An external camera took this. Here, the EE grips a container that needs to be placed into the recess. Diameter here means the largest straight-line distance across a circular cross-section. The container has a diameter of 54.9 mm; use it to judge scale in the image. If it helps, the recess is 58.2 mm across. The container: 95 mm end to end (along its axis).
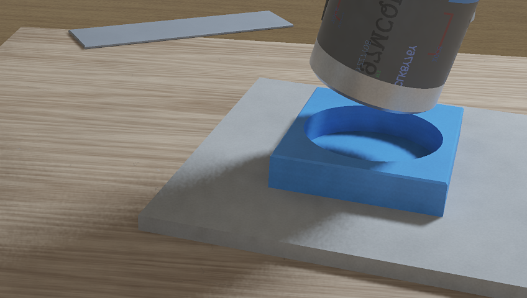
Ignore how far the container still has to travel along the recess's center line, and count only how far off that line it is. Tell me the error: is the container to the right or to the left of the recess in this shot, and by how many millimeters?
To the left, 2.5 millimeters
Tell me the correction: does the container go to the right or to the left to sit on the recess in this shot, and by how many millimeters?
To the right, 2.5 millimeters
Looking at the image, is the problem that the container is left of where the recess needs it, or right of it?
It's left of it.
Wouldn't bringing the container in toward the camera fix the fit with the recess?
Yes
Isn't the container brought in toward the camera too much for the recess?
No
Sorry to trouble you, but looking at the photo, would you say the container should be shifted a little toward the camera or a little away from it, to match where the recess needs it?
toward
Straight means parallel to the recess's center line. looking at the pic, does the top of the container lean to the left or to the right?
right
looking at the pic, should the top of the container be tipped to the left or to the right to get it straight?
left
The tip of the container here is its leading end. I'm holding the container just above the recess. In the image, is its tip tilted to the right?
No
